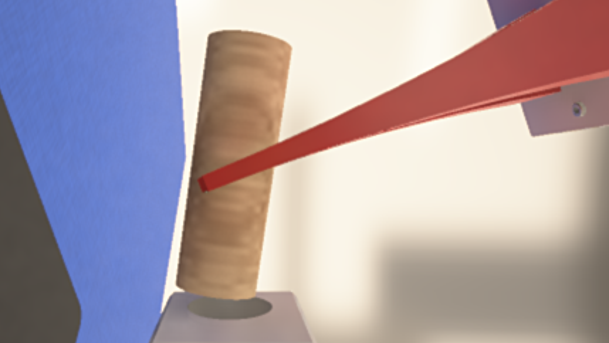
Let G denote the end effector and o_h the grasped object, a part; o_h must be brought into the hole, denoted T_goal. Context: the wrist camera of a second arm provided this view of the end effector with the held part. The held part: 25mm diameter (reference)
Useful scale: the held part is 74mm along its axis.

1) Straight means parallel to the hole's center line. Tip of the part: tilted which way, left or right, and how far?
8° to the left
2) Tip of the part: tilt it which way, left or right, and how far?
8° to the right
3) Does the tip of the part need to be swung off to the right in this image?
Yes.
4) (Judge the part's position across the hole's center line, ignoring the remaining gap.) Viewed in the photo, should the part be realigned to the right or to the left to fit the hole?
Right
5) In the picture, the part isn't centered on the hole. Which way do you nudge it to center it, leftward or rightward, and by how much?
Rightward, 4.4 mm
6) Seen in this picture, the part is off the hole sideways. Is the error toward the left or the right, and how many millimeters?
Toward the left, 4.4 mm
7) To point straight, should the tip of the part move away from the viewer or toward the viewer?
away
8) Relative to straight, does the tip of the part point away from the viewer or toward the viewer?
toward
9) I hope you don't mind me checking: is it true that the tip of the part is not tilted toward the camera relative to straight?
No
